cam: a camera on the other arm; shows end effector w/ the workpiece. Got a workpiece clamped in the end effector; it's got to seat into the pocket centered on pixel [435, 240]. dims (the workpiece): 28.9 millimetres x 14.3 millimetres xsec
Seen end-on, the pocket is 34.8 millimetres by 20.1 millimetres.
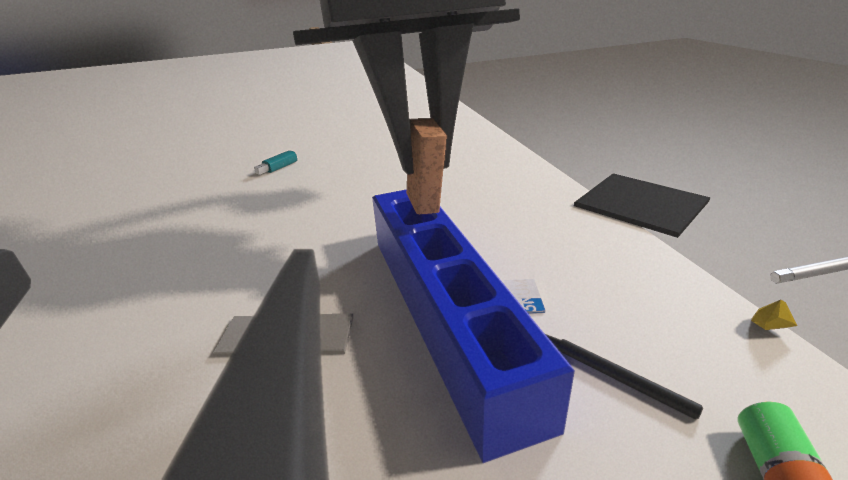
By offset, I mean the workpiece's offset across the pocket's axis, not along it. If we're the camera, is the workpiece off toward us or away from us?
away from us

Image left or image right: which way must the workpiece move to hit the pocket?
Image right

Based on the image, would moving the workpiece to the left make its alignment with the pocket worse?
Yes

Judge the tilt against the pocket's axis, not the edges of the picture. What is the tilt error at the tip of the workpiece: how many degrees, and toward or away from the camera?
2° away from the camera

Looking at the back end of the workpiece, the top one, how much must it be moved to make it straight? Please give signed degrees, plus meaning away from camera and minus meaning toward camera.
+2°

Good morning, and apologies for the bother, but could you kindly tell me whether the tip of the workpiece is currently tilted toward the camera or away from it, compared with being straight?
Away

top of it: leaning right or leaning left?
right

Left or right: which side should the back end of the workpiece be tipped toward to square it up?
Left

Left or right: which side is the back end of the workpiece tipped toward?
Right

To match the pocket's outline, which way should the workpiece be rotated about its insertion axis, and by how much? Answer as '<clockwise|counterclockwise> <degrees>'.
counterclockwise 3

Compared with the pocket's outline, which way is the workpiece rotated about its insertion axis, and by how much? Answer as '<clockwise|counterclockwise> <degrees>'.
clockwise 3
